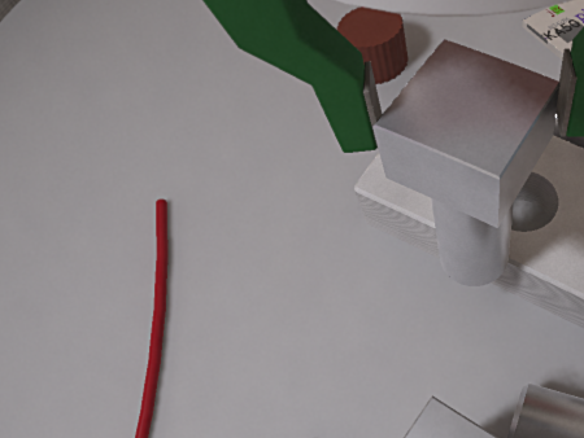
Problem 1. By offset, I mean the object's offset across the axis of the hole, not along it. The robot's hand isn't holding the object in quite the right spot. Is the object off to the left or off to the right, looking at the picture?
It's off to the left.
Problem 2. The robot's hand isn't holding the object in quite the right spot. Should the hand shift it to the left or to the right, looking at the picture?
It should shift it to the right.
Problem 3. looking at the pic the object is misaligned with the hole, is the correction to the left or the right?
to the right
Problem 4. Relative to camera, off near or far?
Near
